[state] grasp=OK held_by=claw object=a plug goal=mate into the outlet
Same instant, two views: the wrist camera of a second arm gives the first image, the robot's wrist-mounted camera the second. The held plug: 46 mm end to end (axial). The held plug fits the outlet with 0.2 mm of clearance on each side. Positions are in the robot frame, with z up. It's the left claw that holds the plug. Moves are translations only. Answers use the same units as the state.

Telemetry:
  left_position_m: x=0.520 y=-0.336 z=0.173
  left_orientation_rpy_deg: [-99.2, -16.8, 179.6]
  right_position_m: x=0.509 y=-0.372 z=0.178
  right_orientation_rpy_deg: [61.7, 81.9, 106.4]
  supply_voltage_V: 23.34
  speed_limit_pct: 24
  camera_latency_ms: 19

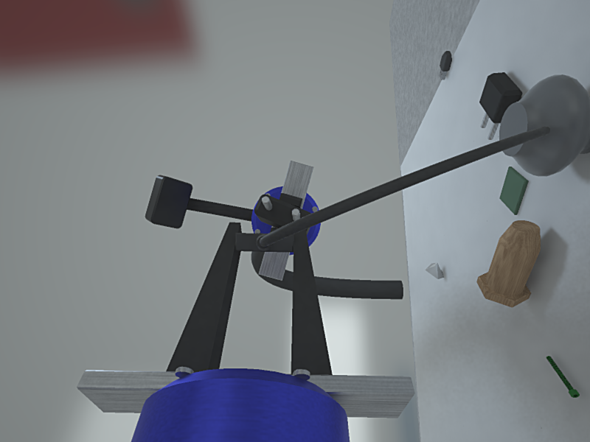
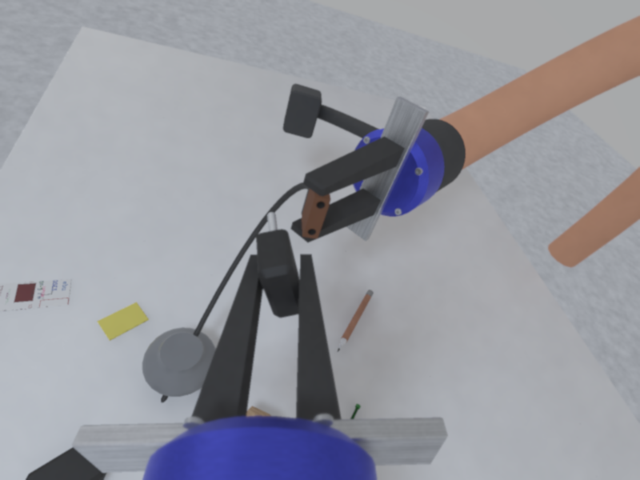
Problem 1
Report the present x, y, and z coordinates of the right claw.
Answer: x=0.509 y=-0.372 z=0.178
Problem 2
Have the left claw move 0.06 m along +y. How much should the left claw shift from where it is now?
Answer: x=0.000 y=0.060 z=0.000
